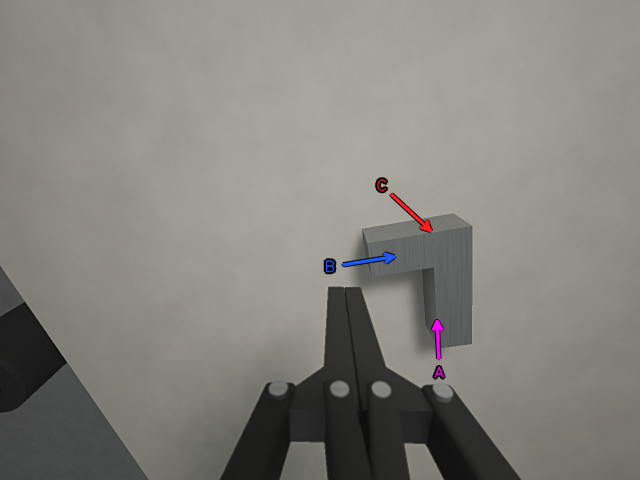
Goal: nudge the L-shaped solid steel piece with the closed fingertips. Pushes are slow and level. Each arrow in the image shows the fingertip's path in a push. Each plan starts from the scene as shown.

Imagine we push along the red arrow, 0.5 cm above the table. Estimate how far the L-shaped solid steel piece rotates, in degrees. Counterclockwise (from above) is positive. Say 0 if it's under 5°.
-11

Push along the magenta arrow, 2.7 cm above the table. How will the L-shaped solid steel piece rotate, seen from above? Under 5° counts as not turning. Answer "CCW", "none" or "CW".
none
